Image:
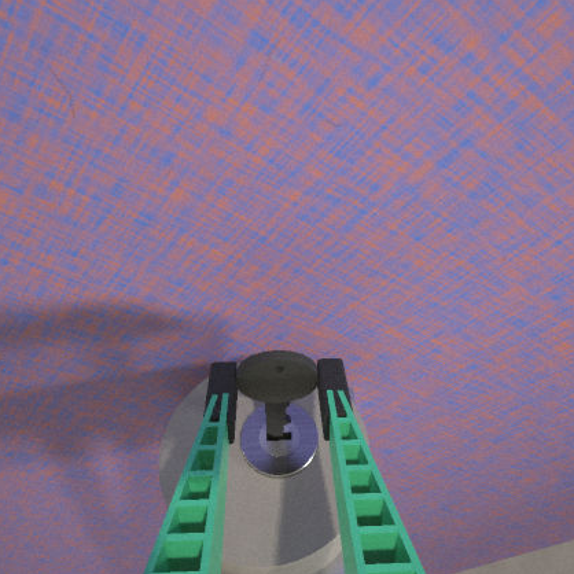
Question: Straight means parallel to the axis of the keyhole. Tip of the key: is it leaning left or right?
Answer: Left.
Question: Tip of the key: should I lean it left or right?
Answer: Right.
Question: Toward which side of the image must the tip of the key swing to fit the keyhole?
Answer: Right
